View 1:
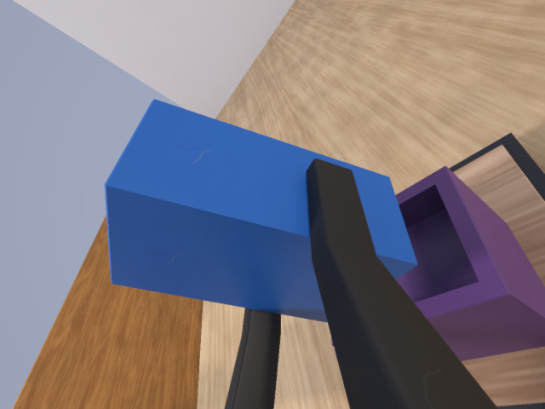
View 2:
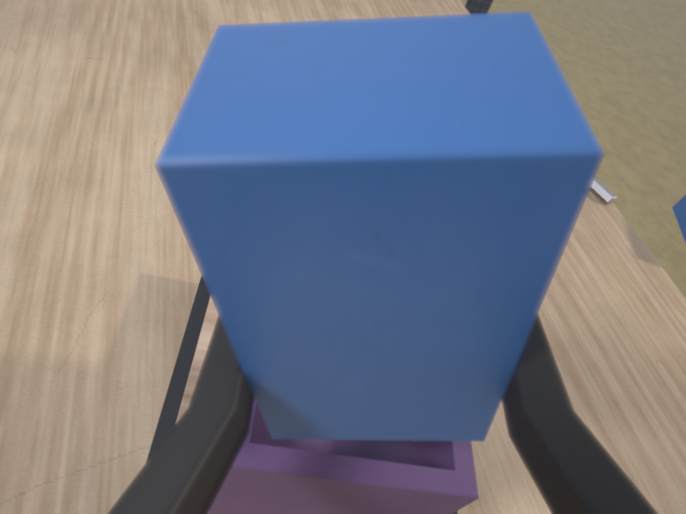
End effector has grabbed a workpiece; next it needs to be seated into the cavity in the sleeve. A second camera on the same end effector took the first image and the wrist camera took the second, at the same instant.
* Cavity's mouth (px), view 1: [386, 257]
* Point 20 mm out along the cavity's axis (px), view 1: [349, 235]
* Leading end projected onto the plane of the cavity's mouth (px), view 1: [389, 270]

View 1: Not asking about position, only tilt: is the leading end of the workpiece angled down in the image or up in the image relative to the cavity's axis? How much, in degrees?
Up, 13.3 deg

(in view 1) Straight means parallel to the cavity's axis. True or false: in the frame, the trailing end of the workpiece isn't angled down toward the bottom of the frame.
False
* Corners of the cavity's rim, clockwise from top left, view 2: [272, 306], [441, 337], [455, 470], [249, 442]
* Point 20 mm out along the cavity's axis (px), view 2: [383, 342]
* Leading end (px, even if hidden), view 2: [375, 372]
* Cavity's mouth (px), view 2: [357, 383]

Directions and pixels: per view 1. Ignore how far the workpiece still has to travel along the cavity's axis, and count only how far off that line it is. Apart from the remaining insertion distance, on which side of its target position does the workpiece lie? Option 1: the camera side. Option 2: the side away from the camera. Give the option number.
1
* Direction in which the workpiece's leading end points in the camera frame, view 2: [0.06, 0.66, 0.75]

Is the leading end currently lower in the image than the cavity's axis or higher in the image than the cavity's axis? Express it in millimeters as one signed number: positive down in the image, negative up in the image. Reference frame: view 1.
3.5

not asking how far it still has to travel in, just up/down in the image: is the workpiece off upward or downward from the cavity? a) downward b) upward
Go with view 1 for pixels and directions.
a
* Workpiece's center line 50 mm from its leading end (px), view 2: [373, 202]
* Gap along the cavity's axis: 15.5 mm
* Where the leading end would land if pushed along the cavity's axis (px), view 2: [356, 401]
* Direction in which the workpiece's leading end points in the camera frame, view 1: [0.93, 0.26, 0.25]
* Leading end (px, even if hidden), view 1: [359, 254]
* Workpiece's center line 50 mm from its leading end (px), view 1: [203, 215]

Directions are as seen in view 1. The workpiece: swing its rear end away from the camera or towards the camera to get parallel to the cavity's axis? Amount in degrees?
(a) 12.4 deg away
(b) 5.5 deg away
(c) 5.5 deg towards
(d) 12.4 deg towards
d

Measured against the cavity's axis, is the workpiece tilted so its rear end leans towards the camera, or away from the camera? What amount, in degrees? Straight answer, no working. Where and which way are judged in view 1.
Away, 12.4 deg

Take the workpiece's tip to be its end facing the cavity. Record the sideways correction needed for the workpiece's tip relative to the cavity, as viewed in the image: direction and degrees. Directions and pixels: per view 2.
Left, 18.0°

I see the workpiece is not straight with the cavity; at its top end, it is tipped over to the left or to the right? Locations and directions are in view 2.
It is tipped to the left.
